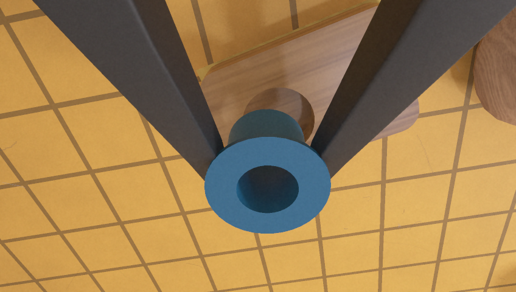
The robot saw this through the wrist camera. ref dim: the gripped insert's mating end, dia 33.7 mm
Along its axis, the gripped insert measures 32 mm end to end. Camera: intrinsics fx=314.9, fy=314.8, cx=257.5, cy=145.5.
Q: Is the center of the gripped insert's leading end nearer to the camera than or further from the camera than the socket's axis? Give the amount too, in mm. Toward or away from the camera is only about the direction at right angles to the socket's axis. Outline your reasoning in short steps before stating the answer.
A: Leading end at [266, 143], socket at [278, 122]
Gap along the axis ≈ 21.4 mm
Pushed straight in, it lands at [265, 124]
Its miss has a component of 0.4 px further from the camera
Scale that way ≈ 1.82 px/mm
Offset = 0.4 / 1.82 = 0.2 mm
So: 0.2 mm further
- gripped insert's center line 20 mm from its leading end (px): [266, 170]
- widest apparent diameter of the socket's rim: 72 px
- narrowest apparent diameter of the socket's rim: 66 px
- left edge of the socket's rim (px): [242, 125]
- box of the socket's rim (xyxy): [242, 87, 314, 154]
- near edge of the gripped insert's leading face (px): [262, 109]
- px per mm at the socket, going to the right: 2.0
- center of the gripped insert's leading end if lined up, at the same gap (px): [281, 141]
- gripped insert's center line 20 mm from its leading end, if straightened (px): [267, 166]
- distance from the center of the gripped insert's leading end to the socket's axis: 6.7 mm
